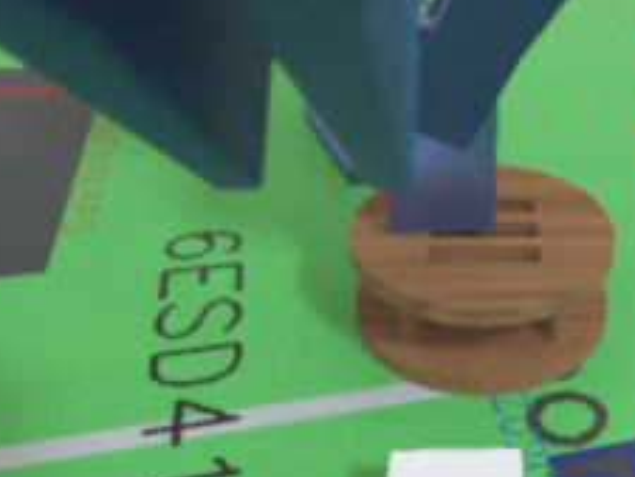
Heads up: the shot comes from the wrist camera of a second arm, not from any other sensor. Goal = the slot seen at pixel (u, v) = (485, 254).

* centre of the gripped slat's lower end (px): (441, 225)
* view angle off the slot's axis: 55.2°
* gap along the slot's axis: 0.6 mm
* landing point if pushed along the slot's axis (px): (441, 227)
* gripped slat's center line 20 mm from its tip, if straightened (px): (440, 155)

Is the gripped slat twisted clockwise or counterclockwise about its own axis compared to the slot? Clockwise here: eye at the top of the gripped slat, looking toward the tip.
counterclockwise

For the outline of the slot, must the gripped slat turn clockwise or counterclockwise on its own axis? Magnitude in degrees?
clockwise, 5.6°

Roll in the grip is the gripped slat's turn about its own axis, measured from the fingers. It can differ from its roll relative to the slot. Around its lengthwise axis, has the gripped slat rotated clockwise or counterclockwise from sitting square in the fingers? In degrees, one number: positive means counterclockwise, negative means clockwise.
0.0

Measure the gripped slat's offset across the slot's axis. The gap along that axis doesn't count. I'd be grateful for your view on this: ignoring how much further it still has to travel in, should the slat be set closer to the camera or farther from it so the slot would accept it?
closer

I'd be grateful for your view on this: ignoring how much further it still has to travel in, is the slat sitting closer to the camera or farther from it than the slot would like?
farther
